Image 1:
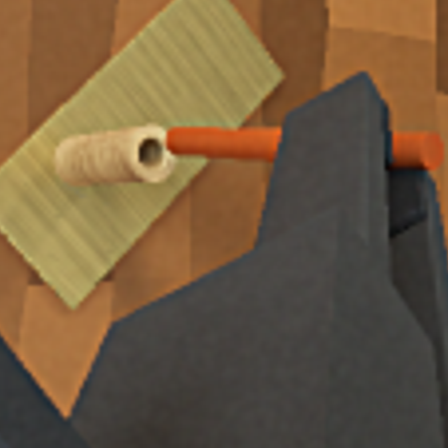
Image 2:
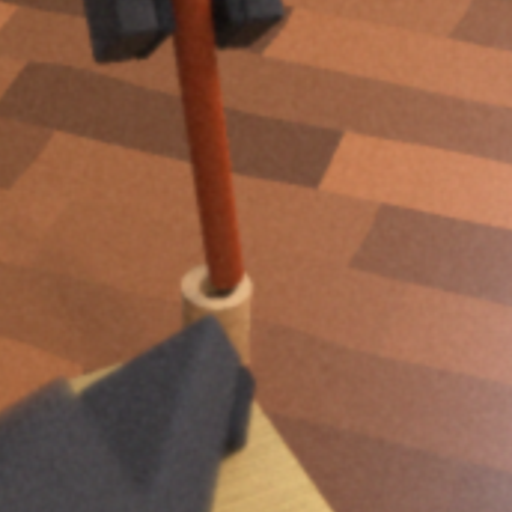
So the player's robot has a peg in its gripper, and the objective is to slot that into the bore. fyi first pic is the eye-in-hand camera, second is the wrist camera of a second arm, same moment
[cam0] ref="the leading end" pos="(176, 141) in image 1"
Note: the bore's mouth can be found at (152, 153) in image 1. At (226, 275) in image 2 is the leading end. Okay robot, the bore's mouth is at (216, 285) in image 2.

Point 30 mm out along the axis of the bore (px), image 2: (220, 139)

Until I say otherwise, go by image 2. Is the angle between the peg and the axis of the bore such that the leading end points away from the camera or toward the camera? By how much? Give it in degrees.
Away, 5.4°

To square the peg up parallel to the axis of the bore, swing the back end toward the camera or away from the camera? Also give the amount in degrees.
Away, 5.4°

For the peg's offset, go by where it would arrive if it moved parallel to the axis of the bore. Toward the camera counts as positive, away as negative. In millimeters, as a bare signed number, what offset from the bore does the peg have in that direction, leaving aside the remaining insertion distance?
3
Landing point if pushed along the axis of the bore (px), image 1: (163, 142)
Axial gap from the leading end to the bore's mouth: 5 mm
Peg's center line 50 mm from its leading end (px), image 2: (192, 31)
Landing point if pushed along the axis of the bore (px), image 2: (225, 298)
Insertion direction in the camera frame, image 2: [-0.04, 0.71, 0.70]
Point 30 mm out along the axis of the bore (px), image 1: (234, 144)
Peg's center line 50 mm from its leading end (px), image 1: (361, 149)

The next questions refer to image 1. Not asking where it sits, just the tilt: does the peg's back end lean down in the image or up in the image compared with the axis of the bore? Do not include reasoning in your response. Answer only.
Down

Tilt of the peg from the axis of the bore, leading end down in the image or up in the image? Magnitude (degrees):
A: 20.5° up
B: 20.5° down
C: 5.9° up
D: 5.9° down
C
